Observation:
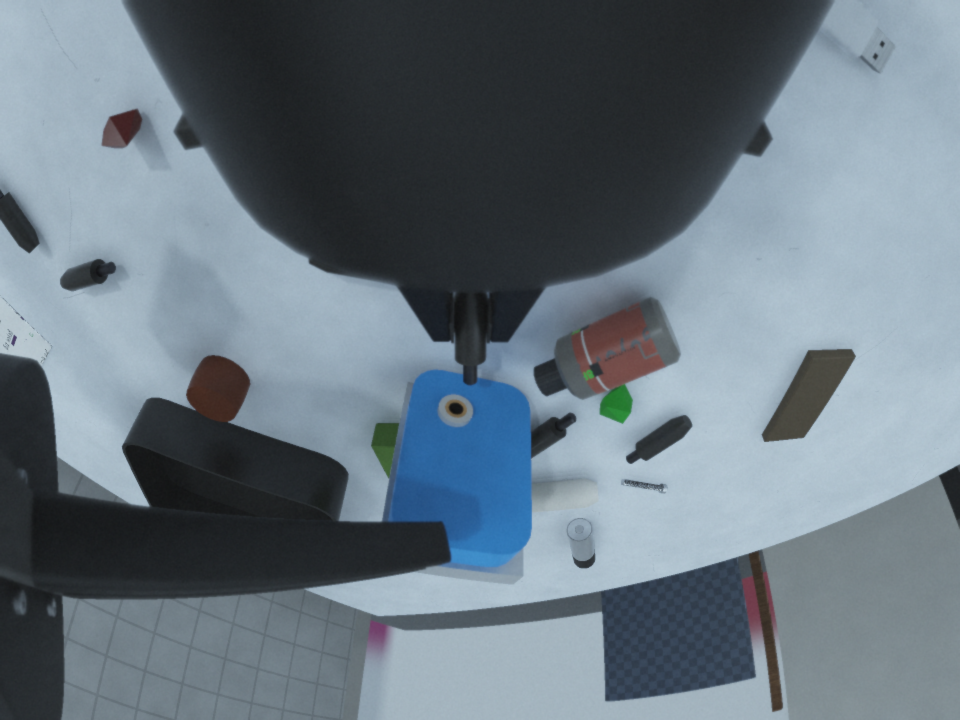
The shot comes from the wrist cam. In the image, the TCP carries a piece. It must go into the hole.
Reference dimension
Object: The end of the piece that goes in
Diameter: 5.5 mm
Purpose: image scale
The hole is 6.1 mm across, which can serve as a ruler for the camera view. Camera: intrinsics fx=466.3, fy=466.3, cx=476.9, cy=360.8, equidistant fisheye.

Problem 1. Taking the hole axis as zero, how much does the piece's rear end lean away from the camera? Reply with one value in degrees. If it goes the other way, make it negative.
13
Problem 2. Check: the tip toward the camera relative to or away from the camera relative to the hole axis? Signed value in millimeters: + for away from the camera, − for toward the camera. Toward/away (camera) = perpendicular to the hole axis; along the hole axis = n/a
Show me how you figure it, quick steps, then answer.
Tip at [470, 382], hole at [456, 408]
Gap along the axis ≈ 15.1 mm
Pushed straight in, it lands at [461, 405]
Its miss has a component of 4.3 px away from the camera
Scale that way ≈ 1.95 px/mm
Offset = 4.3 / 1.95 = 2.2 mm
Answer: 2.2
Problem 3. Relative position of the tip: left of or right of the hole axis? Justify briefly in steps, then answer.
Tip at [470, 382], hole at [456, 408]
Gap along the axis ≈ 15.1 mm
Pushed straight in, it lands at [461, 405]
Its miss has a component of 3.8 px right
Scale that way ≈ 2.49 px/mm
Offset = 3.8 / 2.49 = 1.5 mm
Answer: Right
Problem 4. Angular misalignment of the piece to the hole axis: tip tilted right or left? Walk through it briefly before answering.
Tip at [470, 382]
30 mm back along its center line: [470, 310]
If it were straight, that would be at [491, 326]
The difference has a component of 25.5 px left
At about 2.94 px/mm, that's 25.5 / 2.94 = 8.7 mm
Its rear end leans asin(8.7 / 30) = 17° that way, so its tip points right
Answer: Right
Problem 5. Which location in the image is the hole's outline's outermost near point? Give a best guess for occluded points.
[453, 414]
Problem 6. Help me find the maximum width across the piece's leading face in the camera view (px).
10 px
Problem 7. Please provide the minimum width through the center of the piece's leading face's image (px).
6 px
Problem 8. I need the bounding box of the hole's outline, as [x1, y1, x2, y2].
[448, 402, 463, 414]
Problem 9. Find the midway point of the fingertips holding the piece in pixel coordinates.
[470, 328]
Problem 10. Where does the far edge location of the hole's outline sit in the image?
[458, 403]
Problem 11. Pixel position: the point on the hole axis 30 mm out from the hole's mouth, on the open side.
[474, 359]
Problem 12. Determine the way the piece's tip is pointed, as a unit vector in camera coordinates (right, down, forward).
[-0.02, 0.85, 0.52]
